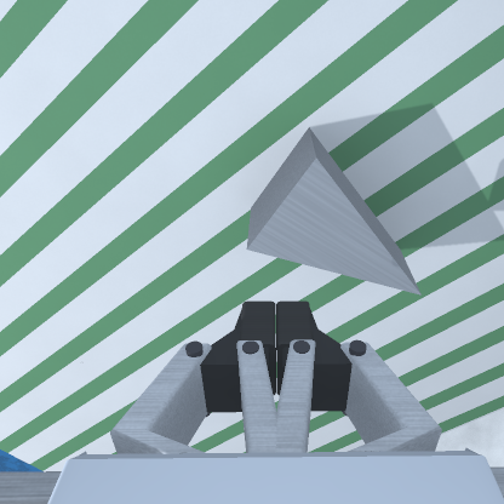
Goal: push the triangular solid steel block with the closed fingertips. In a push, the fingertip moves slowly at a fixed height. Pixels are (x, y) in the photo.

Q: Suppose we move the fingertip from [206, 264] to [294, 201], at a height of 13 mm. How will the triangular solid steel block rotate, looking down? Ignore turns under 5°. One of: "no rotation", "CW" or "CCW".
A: CW
